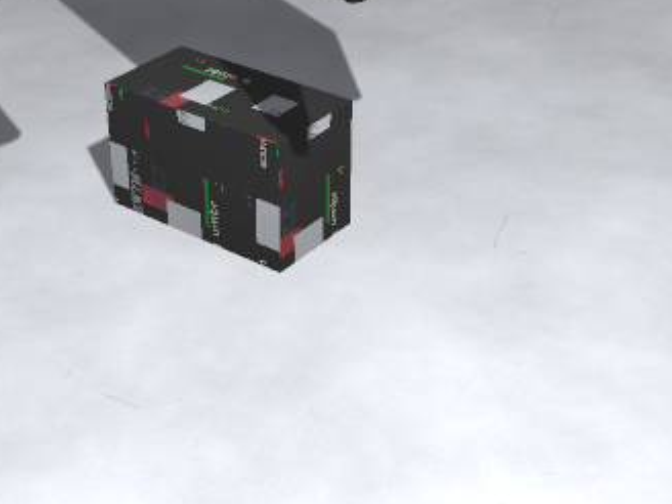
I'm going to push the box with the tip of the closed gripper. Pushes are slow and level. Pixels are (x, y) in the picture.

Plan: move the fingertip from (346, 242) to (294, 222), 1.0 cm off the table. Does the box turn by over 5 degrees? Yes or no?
No
